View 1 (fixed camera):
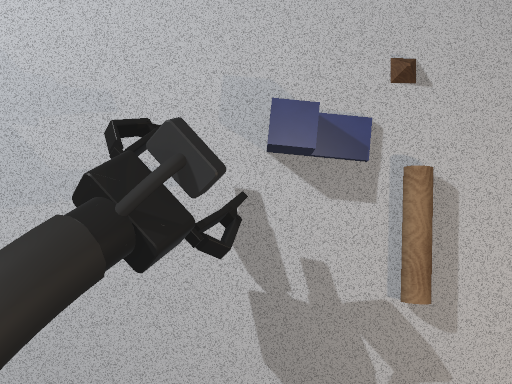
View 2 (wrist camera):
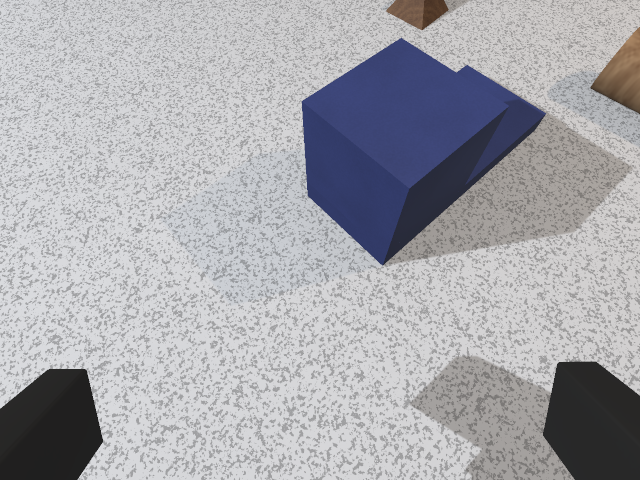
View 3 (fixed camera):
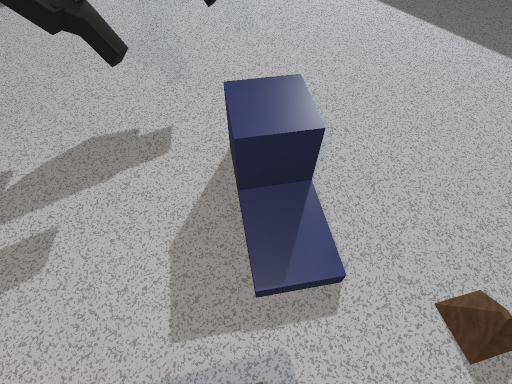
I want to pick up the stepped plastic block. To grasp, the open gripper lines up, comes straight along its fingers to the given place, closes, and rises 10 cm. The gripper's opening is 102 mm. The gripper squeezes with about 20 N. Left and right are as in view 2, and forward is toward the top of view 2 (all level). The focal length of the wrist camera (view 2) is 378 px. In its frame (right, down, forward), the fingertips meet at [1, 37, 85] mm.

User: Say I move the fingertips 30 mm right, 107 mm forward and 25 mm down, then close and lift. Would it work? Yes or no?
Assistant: Yes

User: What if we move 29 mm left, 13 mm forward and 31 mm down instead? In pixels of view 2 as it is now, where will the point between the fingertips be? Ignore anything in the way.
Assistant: [230, 366]
